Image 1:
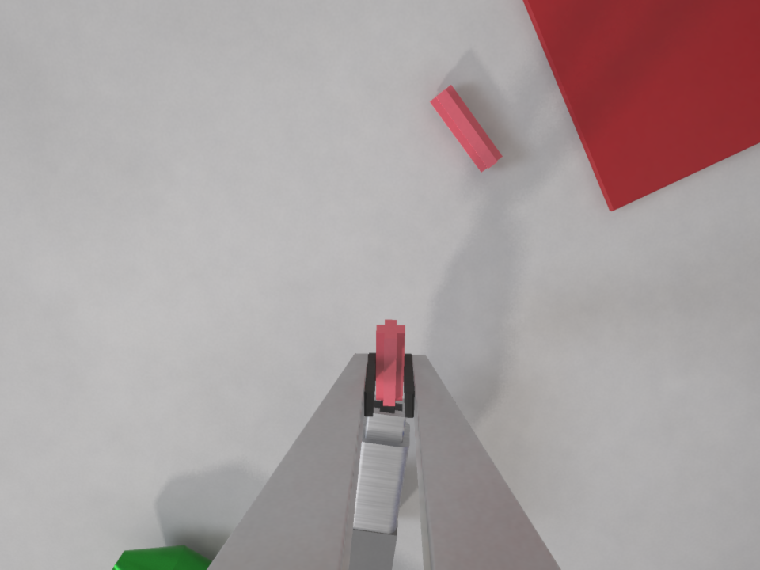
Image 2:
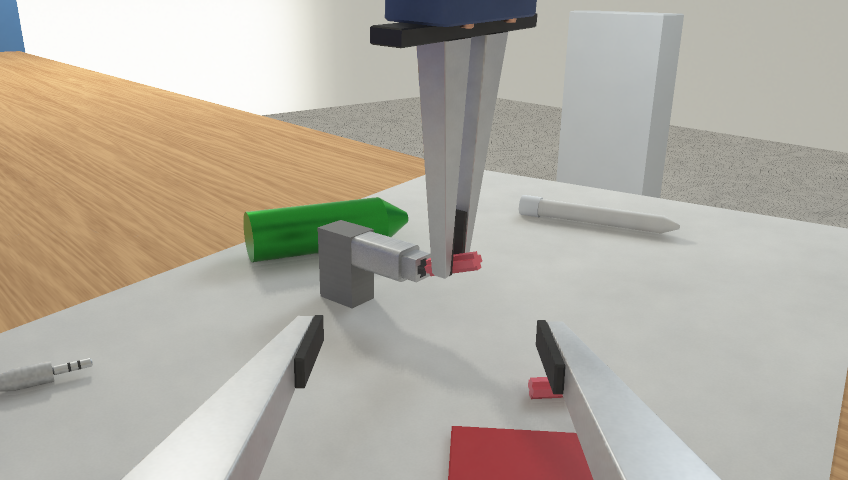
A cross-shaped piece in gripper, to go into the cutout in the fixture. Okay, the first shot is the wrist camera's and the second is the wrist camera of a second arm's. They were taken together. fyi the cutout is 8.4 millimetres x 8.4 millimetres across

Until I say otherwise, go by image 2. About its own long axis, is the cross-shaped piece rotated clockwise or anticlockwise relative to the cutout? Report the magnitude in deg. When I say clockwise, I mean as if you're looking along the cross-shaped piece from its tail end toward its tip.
Anticlockwise, 2.6 degrees
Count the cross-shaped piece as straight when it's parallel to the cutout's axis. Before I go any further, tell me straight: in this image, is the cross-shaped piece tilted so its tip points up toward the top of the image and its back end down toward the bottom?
No
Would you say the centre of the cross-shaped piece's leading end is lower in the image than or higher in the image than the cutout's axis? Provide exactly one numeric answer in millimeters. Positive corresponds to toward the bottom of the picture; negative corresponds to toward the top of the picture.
-1.1
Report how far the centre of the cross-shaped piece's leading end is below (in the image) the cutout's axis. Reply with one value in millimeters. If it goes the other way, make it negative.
-1.1
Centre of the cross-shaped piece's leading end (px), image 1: (389, 395)
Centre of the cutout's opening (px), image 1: (387, 405)
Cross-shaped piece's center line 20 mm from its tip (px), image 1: (390, 342)
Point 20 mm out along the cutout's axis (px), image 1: (397, 340)
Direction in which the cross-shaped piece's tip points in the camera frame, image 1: [-0.01, 0.80, 0.60]
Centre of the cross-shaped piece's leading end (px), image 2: (429, 267)
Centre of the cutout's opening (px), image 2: (423, 267)
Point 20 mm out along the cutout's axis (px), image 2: (460, 279)
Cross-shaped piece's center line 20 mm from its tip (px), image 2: (468, 261)
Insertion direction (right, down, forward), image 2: [-0.78, -0.22, 0.59]
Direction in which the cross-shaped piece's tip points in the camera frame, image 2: [-0.79, 0.14, 0.60]
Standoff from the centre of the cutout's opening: 3.7 mm
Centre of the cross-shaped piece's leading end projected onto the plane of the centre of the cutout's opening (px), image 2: (423, 265)
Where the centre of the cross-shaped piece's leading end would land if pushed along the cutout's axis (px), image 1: (387, 407)
